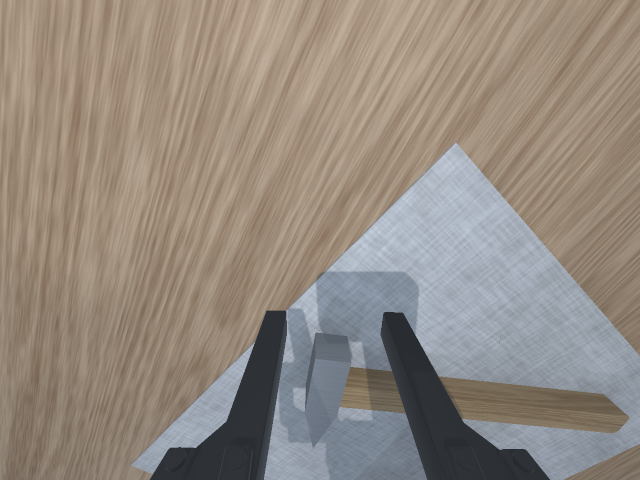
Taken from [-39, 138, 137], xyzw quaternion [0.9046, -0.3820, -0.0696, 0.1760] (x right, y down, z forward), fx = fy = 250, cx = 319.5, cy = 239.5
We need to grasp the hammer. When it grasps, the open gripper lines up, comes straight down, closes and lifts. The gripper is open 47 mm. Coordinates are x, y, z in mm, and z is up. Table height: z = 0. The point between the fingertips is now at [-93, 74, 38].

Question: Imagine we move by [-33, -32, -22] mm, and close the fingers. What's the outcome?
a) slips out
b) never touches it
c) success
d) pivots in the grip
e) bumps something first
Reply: c

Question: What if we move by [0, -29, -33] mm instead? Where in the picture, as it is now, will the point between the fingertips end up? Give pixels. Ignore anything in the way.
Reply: [362, 313]

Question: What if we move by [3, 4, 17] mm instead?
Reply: [334, 341]

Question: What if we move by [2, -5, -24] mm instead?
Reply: [340, 297]

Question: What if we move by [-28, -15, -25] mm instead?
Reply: [317, 335]
